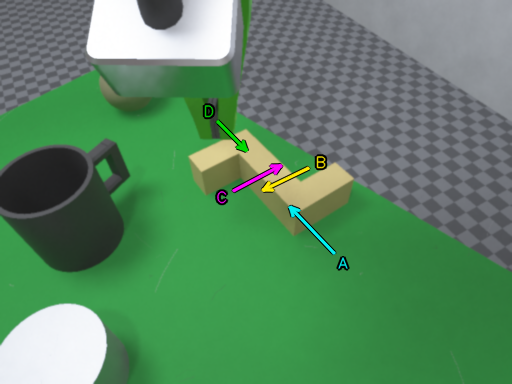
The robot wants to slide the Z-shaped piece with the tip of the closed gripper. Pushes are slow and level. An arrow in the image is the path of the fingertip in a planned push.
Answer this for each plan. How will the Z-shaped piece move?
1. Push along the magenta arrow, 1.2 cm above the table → It slides, and turns clockwise by about 35° (seen from above).
